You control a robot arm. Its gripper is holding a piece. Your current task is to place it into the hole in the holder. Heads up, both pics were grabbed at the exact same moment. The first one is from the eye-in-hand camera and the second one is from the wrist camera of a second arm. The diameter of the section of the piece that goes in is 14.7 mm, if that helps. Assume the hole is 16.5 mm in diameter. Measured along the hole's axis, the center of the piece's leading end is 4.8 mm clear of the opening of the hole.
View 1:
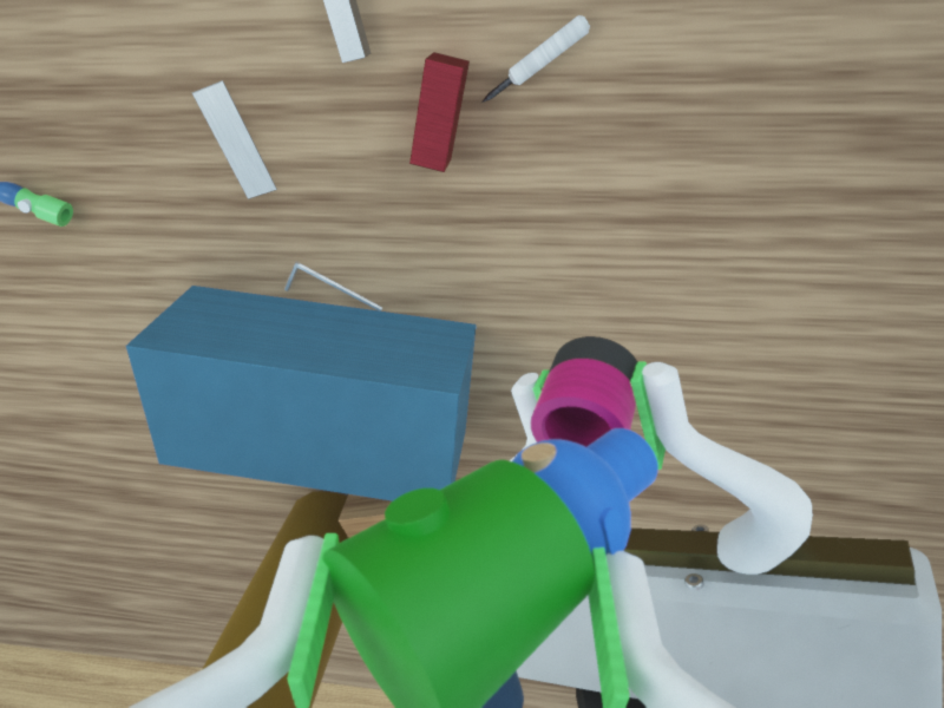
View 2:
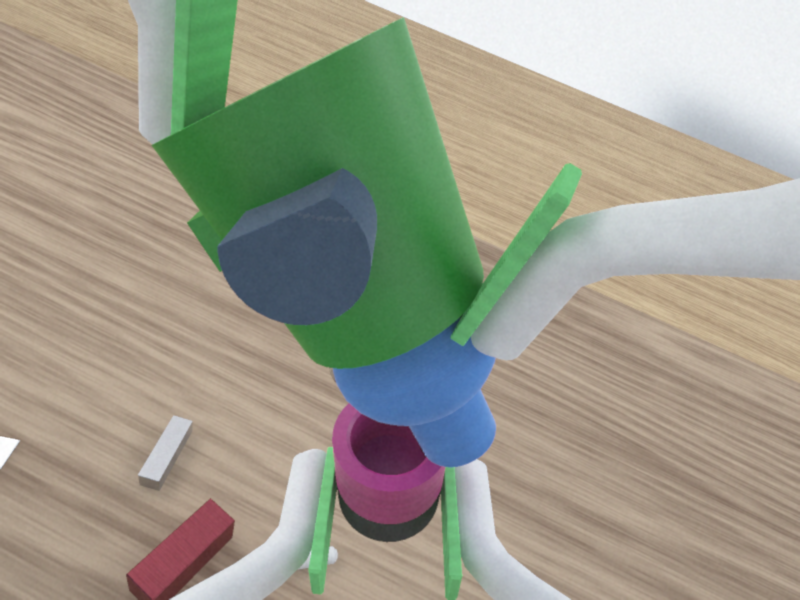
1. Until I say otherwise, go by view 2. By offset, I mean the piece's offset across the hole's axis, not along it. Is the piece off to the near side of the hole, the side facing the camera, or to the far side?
near
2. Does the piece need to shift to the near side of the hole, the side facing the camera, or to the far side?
far
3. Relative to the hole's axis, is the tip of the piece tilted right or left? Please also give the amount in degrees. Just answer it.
Right, 27.6°
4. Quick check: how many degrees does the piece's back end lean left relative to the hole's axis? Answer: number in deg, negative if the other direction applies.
27.6
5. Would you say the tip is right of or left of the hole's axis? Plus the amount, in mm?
Right, 13 mm
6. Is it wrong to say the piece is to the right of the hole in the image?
No
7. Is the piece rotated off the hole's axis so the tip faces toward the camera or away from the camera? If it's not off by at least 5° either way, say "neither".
Toward
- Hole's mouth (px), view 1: (577, 433)
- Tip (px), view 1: (631, 455)
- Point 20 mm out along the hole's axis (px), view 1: (557, 498)
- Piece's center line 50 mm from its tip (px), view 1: (463, 582)
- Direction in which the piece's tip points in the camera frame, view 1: [0.76, -0.39, 0.52]
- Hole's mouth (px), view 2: (391, 435)
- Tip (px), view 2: (460, 437)
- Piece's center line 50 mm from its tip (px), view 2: (341, 205)
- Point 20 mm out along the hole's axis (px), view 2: (393, 373)
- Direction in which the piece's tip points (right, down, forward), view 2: [0.41, 0.80, 0.44]
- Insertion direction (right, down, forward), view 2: [-0.03, 0.71, 0.70]
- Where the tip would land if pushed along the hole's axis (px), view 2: (457, 450)
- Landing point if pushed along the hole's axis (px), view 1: (634, 441)
